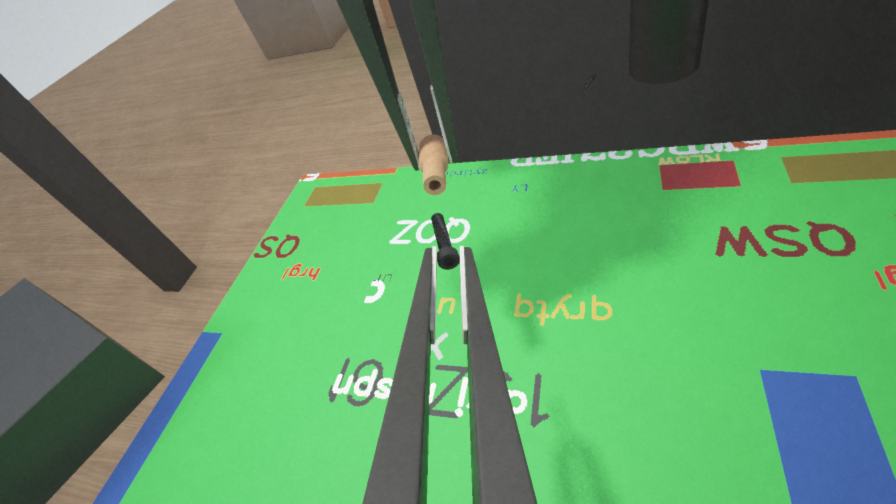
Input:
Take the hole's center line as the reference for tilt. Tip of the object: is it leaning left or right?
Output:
Left.

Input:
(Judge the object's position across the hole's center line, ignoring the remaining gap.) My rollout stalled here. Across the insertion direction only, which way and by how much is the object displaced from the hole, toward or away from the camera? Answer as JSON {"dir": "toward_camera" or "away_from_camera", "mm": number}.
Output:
{"dir": "toward_camera", "mm": 3.9}
